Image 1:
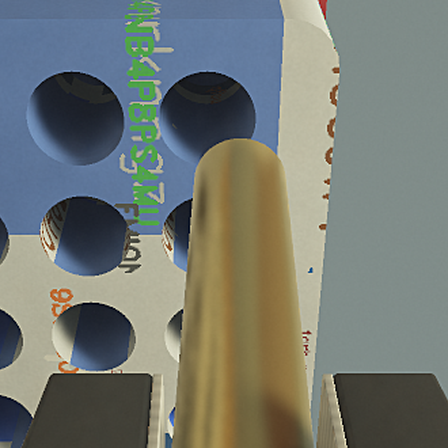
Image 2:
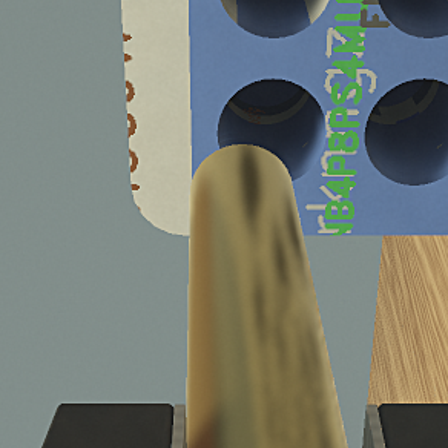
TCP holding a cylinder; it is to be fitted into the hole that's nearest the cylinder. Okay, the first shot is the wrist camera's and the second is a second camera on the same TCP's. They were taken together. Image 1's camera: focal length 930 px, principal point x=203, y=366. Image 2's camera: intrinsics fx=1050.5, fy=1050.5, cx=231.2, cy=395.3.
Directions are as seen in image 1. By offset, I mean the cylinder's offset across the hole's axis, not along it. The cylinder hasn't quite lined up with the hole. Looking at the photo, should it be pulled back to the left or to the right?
It should be pulled back to the left.

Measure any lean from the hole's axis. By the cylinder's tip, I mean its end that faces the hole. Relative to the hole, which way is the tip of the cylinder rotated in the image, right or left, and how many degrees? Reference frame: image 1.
Right, 2 degrees

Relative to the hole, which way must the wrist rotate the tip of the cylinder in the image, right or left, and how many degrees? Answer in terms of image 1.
Left, 2 degrees
